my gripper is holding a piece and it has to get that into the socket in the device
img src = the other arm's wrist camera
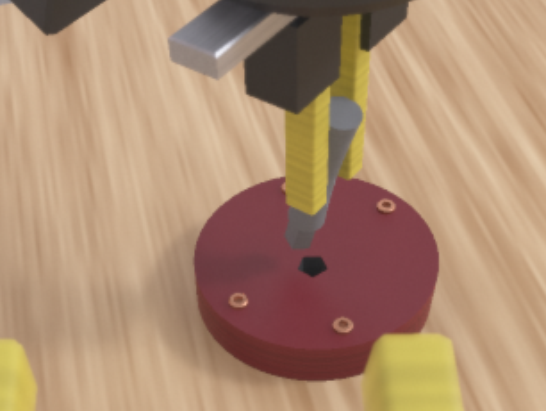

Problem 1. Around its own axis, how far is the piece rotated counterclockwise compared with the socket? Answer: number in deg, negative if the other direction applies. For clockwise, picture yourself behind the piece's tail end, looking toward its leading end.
-25
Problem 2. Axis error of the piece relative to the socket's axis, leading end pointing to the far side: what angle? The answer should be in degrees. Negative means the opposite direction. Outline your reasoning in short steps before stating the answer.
If it were straight, the piece would be seen about 46° from end-on
It's seen about 38° from end-on
Its tail end leans 46 - 38 = 8° to the near side, so its leading end points to the far side
Final answer: 8
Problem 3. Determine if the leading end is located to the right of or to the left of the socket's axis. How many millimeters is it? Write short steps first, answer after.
Leading end at [298, 239], socket at [312, 265]
Gap along the axis ≈ 10.4 mm
Pushed straight in, it lands at [297, 262]
Its miss has a component of 15.3 px left
Scale that way ≈ 3.07 px/mm
Offset = 15.3 / 3.07 = 5.0 mm
Final answer: Left, 5.0 mm
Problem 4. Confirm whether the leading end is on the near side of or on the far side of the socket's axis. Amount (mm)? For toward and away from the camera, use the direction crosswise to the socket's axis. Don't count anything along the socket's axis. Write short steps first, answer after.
Leading end at [298, 239], socket at [312, 265]
Gap along the axis ≈ 10.4 mm
Pushed straight in, it lands at [297, 262]
Its miss has a component of 2.7 px to the far side
Scale that way ≈ 2.22 px/mm
Offset = 2.7 / 2.22 = 1.2 mm
Final answer: Far side, 1.2 mm
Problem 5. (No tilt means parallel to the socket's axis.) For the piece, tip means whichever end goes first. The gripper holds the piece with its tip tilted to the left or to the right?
The tip is tilted to the left.
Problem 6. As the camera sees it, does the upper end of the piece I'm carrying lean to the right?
Yes
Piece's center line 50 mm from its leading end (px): [336, 128]
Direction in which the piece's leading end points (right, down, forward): [-0.08, 0.42, 0.90]
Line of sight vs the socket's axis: 44°
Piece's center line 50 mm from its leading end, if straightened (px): [304, 105]
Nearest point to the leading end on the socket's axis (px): [314, 242]
